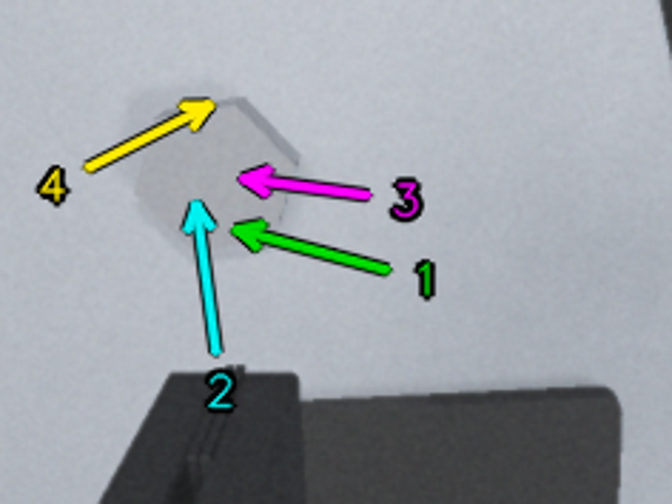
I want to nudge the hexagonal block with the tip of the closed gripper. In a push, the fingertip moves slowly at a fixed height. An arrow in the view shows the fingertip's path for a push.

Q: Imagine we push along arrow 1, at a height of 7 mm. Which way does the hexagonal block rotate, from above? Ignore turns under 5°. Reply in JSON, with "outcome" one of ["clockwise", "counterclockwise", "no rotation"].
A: {"outcome": "clockwise"}
